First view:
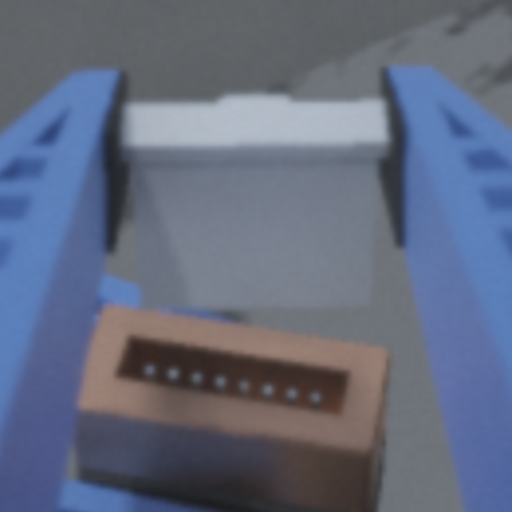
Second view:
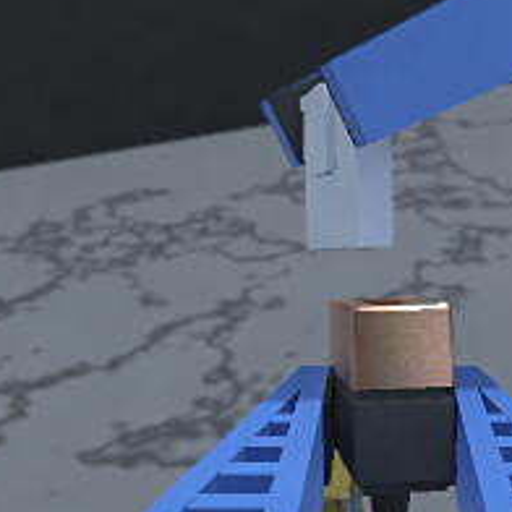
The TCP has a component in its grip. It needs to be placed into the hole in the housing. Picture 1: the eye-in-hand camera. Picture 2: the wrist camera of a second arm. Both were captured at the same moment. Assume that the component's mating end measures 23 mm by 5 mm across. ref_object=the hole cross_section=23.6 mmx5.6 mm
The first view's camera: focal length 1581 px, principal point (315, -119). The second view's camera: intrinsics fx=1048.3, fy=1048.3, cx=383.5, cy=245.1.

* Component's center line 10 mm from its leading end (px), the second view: (345, 179)
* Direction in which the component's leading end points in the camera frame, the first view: [-0.02, 0.82, 0.58]
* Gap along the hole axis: 7.5 mm
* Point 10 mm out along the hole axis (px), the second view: (382, 231)
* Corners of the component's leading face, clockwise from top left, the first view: (143, 273), (366, 269), (369, 307), (140, 312)
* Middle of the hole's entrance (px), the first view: (232, 374)
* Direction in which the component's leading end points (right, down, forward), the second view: [0.03, 1.00, -0.01]
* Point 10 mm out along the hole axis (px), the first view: (231, 309)
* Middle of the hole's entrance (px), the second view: (384, 301)
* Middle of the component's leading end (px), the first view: (255, 290)
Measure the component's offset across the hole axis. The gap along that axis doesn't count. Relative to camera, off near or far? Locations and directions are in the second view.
Far
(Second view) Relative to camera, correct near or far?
Near
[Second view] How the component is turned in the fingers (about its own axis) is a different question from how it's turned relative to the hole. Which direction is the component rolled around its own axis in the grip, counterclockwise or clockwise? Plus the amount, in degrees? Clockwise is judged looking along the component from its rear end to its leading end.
0.0°
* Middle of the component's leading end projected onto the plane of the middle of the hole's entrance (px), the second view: (349, 302)
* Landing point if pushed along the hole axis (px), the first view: (255, 338)
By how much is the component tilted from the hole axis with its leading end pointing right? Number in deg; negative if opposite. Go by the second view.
0.0
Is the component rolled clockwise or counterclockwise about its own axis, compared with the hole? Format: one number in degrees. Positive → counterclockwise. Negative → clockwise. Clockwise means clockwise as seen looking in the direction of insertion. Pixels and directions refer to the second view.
+12.8
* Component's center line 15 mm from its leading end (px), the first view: (254, 186)
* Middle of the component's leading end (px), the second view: (347, 249)
